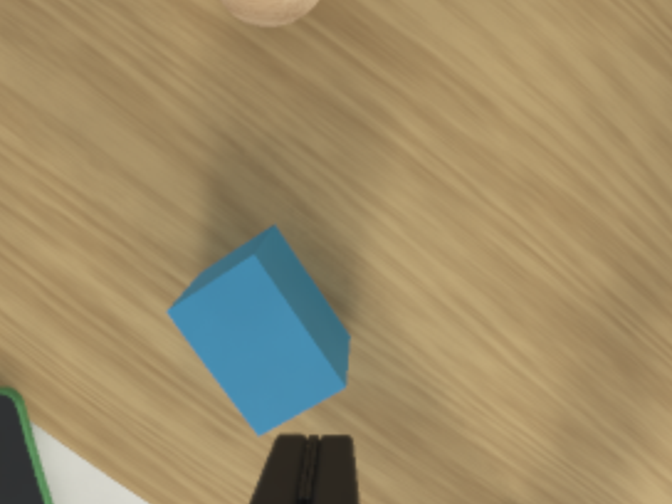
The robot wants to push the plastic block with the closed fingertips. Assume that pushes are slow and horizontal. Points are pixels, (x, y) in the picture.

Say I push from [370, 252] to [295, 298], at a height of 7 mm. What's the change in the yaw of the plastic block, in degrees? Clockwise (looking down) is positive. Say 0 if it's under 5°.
0
